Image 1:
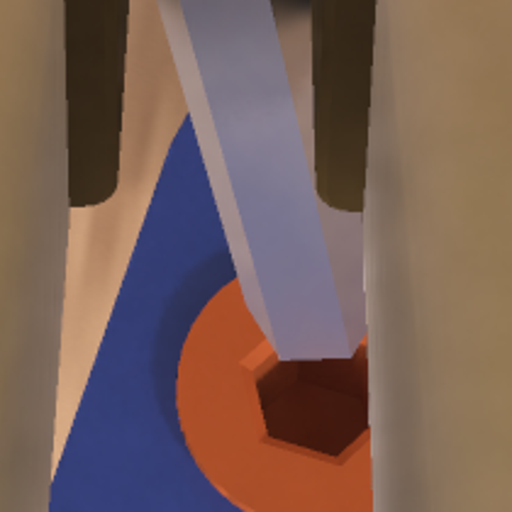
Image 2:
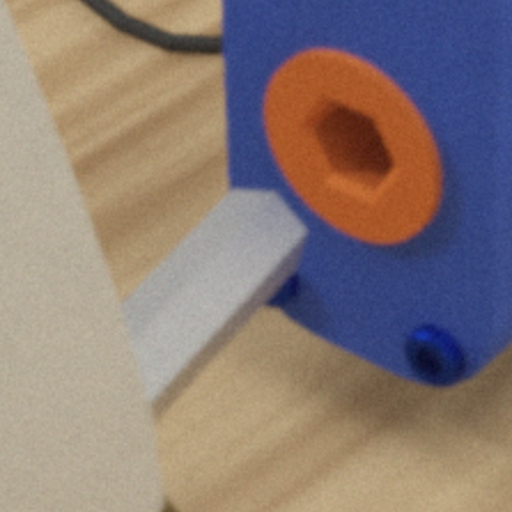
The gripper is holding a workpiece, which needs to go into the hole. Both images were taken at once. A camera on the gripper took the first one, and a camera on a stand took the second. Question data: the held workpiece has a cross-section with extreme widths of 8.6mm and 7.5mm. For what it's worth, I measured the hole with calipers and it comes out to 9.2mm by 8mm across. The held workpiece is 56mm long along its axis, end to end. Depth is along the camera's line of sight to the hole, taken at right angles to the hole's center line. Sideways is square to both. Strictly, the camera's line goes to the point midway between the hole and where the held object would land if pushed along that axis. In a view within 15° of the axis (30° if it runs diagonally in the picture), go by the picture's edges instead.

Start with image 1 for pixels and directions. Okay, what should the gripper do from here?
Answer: Swing the workpiece's back end 8° right, pivoting on its tip. Turn it 16° clockwise, as seen from its back end. Shift the workpiece 0.001 m right. Then slide it straight in.
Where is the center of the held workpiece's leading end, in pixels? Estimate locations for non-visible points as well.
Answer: [316, 305]
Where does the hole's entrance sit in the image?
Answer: [319, 386]
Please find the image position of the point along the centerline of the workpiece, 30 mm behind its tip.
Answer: [257, 62]
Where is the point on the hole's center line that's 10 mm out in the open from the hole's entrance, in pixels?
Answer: [325, 326]
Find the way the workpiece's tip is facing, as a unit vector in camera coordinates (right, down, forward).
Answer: [0.14, 0.59, 0.80]
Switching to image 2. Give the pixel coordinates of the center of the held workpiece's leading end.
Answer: [268, 224]
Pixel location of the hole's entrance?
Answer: [348, 150]
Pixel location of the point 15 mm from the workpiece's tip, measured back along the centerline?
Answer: [175, 324]
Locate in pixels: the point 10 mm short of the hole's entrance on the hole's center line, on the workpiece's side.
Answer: [276, 206]
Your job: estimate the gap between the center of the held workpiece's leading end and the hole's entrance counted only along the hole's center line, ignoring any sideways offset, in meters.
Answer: 0.012 m
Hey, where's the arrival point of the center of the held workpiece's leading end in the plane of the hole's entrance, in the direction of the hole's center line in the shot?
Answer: [355, 155]
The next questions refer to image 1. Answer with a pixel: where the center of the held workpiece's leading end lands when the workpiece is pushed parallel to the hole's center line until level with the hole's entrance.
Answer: [309, 379]
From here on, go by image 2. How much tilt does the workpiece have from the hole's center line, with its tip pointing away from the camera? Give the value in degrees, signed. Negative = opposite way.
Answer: 6
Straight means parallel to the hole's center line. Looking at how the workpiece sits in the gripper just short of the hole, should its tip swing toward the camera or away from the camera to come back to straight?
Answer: Its tip should swing 6° toward the camera.
